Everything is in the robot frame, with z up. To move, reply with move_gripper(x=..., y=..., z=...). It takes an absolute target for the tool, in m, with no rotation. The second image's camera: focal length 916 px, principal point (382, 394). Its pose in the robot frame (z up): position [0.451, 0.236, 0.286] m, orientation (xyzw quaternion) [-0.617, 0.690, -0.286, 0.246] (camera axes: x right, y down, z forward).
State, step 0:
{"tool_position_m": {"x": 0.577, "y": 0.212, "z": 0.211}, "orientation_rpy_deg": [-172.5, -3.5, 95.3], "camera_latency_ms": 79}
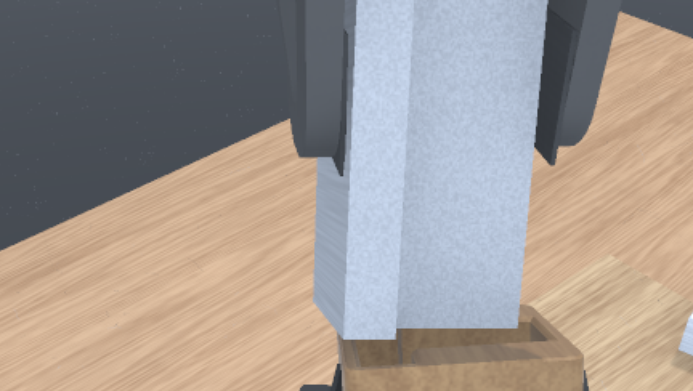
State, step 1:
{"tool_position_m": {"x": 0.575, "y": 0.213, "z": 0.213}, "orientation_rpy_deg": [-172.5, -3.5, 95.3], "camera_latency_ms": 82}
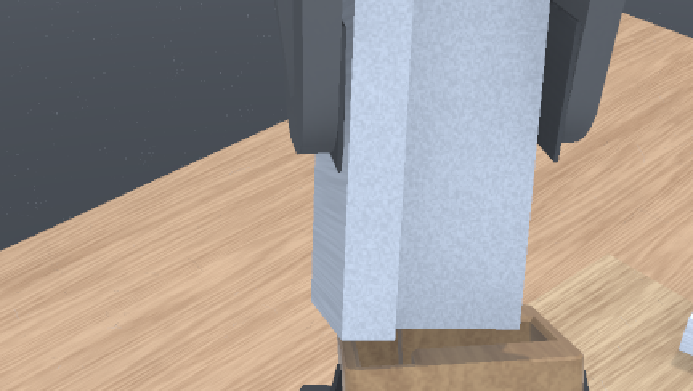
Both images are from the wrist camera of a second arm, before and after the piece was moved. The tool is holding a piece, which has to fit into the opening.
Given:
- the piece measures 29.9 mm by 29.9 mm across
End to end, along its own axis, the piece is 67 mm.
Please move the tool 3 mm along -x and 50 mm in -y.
move_gripper(x=0.572, y=0.163, z=0.213)
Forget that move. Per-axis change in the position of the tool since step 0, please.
{"x": -0.002, "y": 0.001, "z": 0.002}
